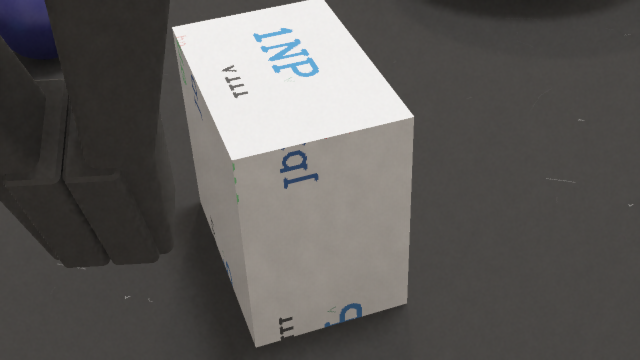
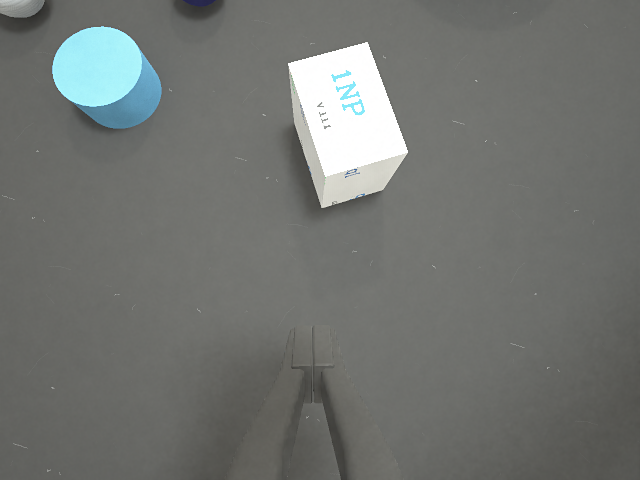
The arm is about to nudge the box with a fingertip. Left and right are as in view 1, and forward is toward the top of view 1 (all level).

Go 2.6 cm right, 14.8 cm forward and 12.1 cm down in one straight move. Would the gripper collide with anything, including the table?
Yes.
